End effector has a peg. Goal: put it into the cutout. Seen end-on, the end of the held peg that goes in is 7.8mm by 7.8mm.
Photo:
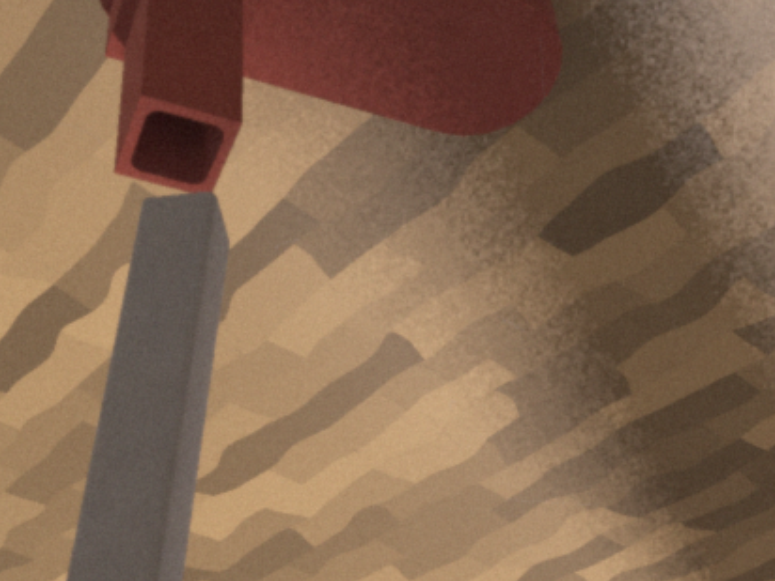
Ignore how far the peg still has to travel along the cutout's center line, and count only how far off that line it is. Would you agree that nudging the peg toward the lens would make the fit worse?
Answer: Yes

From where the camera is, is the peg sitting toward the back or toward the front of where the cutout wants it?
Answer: front

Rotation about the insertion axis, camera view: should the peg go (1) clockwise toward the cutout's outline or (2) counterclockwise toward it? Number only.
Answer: 1

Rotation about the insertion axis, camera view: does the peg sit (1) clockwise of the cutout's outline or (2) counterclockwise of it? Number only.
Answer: 2

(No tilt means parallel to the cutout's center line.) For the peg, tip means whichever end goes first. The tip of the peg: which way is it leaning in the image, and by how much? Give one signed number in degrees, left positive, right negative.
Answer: -5.1°

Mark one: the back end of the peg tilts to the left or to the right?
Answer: left

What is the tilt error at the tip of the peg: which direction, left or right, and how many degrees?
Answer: Right, 5.1°

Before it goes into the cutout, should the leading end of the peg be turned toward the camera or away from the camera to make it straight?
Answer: toward

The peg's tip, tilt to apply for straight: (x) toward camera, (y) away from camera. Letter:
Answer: x

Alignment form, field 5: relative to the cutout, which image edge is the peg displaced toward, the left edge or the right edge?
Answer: Right edge

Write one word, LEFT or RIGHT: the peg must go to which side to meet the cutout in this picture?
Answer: LEFT

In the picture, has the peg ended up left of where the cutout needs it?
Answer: No
